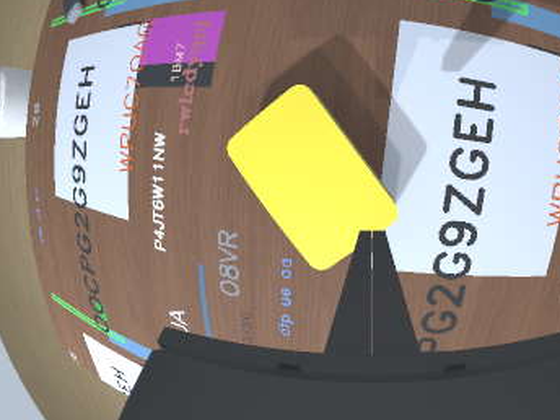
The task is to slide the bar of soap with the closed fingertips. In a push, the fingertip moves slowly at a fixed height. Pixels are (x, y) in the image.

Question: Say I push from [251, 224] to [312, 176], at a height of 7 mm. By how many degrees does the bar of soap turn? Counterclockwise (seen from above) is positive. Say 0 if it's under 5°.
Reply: 0
